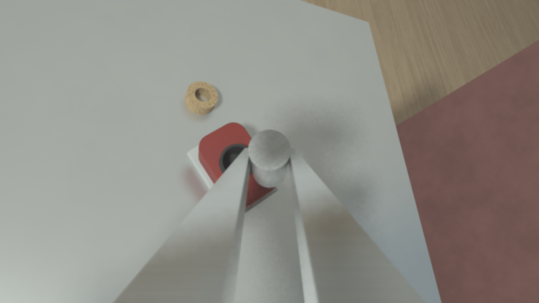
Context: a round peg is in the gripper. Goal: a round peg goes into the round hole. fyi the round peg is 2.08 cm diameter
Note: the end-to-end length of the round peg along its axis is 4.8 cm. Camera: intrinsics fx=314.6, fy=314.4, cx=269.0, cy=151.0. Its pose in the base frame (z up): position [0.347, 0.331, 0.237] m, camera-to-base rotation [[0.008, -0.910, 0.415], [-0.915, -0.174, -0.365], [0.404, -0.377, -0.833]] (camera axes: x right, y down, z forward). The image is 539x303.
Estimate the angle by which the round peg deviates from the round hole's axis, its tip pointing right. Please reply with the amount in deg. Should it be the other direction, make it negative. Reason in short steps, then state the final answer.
Tip at [269, 171]
30 mm back along its center line: [269, 159]
If it were straight, that would be at [281, 159]
The difference has a component of 12.0 px left
At about 1.79 px/mm, that's 12.0 / 1.79 = 6.7 mm
Its rear end leans asin(6.7 / 30) = 13° that way, so its tip points right
Answer: 13
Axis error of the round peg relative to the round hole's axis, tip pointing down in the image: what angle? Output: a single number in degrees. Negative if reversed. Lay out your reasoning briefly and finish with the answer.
Tip at [269, 171]
30 mm back along its center line: [269, 159]
If it were straight, that would be at [281, 159]
The difference has a component of 0.4 px up in the image
At about 1.78 px/mm, that's 0.4 / 1.78 = 0.2 mm
Its rear end leans asin(0.2 / 30) = 0° that way
Answer: 0
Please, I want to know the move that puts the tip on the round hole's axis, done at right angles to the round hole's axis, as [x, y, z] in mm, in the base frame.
[9.1, 18.4, -2.1]
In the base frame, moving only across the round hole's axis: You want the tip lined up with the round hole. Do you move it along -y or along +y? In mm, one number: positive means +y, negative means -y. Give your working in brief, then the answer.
Move right ≈ -18.1 mm, along [0.04, -0.98, 0.19]
Move down in the image ≈ -10.0 mm, along [-0.99, -0.07, -0.13]
y: -18.1 × -0.98 + -10.0 × -0.07 = 18.4 mm
Answer: 18.4
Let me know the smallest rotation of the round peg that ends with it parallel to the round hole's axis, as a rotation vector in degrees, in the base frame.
[13, 0, 2]
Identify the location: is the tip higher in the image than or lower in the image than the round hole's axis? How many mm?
Lower, 10.0 mm
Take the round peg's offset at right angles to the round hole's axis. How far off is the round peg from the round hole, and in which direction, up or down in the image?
10.0 mm down
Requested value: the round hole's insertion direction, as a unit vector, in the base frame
[0.14, -0.18, -0.97]
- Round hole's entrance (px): [237, 161]
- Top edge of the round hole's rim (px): [238, 146]
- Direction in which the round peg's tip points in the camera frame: [0.00, 0.28, 0.96]
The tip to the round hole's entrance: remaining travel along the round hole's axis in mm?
Hard to tell at this size: probably 7 to 30 mm. A closer look would help.
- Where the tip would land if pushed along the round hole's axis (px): [263, 176]
